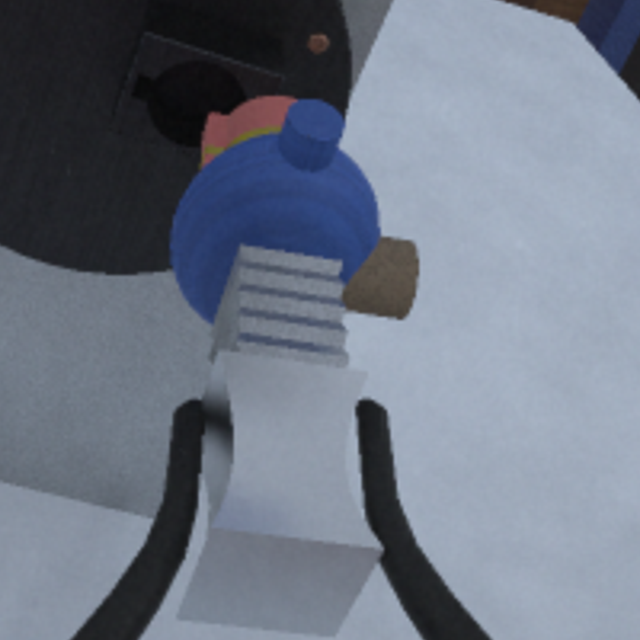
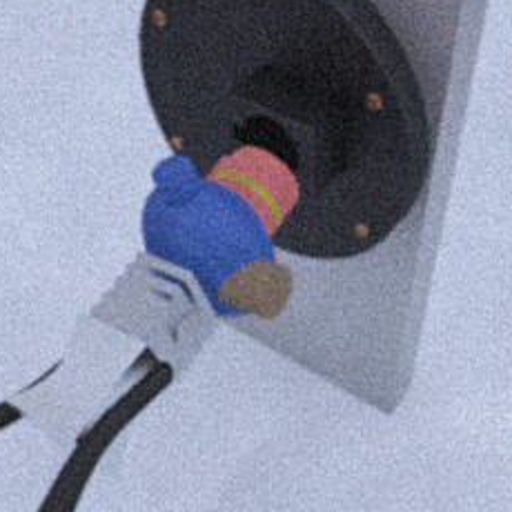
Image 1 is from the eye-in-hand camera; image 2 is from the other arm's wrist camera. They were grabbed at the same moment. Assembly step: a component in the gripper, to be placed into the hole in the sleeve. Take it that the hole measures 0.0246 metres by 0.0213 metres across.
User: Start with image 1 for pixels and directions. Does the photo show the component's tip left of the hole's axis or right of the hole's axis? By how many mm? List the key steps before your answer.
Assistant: Leading end at (274,133), hole at (196,104)
Gap along the axis ≈ 19.2 mm
Pushed straight in, it lands at (270,89)
Its miss has a component of 73.9 px right
Scale that way ≈ 4.65 px/mm
Offset = 73.9 / 4.65 = 15.9 mm
So: Right, 15.9 mm
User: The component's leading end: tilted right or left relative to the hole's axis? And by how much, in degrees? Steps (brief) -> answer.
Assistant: Leading end at (274,133)
50 mm back along its center line: (275,346)
If it were straight, that would be at (285,294)
The difference has a component of 9.7 px left
At about 6.31 px/mm, that's 9.7 / 6.31 = 1.5 mm
Its back end leans asin(1.5 / 50) = 2° that way, so its leading end points right
So: Right, 2°
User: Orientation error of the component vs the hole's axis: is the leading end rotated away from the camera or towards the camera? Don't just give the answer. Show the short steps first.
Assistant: If it were straight, the component would be seen about 30° from end-on
It's seen about 43° from end-on
Its back end leans 43 - 30 = 13° away from the camera, so its leading end points towards the camera
So: Towards
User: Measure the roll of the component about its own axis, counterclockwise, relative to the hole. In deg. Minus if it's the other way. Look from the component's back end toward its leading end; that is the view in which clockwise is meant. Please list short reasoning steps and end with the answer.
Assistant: Across its leading end, its midline runs from (217,123) to (329,144)
Matched to the hole, that would run from (219,118) to (327,148)
So it's rolled about 7° counterclockwise
So: +7
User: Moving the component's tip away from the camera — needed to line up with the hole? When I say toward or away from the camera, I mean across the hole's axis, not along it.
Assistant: Yes
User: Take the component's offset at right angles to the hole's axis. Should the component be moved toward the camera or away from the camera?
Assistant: away from the camera
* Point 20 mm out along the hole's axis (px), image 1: (194,152)
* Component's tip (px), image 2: (267,175)
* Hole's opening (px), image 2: (269,147)
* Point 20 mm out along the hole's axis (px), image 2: (227,183)
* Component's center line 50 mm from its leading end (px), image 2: (158,317)
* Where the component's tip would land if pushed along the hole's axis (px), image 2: (307,139)
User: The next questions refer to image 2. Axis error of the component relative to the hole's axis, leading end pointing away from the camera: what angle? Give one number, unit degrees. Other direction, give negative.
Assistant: -8
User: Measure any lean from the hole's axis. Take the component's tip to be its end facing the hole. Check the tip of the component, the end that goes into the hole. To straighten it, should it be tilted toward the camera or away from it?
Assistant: Away from it
